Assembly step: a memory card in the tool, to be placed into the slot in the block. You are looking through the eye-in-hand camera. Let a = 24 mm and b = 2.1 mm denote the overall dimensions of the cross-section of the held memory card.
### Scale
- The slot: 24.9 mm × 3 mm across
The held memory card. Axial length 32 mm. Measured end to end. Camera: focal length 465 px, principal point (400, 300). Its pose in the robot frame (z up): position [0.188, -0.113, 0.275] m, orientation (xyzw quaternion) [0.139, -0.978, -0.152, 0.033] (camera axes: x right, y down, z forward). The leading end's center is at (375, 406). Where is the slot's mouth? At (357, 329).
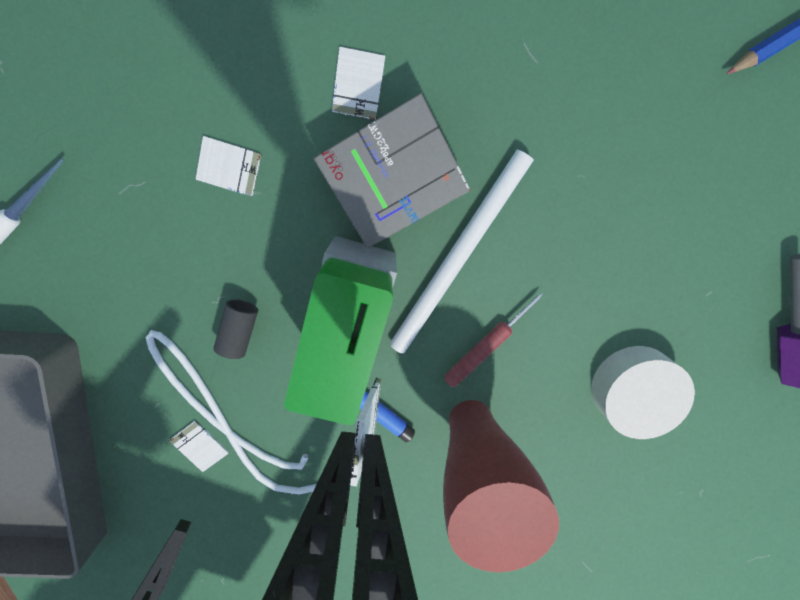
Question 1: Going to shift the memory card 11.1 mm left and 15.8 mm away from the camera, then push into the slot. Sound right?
Not yet. That move goes the wrong way. Tilt the memory card's tail end 9° right, pivoting on its leading end. Twist it 10° clockwise, as seen from its tail end. Shift the memory card 11.1 mm left and 15.8 mm toward the camera. Then guide it straight in.

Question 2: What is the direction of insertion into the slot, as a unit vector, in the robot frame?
[0.00, 0.00, -1.00]

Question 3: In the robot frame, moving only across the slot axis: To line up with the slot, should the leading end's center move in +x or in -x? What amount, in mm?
+x, 13.5 mm

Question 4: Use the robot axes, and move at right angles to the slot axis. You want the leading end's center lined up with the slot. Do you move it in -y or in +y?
-y

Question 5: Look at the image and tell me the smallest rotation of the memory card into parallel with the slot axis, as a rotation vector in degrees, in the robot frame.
[0, -10, 0]

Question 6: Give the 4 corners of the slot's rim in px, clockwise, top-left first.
(360, 303), (367, 304), (353, 354), (346, 353)

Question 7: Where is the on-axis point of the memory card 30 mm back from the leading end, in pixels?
(358, 450)

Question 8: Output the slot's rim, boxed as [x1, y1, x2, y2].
[346, 303, 367, 354]

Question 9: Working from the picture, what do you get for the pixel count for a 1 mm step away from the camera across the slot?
2.1

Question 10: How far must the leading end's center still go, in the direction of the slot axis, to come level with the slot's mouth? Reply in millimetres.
37.2 mm

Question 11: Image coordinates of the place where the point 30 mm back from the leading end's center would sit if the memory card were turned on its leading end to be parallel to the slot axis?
(372, 454)

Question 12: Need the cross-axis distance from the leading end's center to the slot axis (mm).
19.3 mm
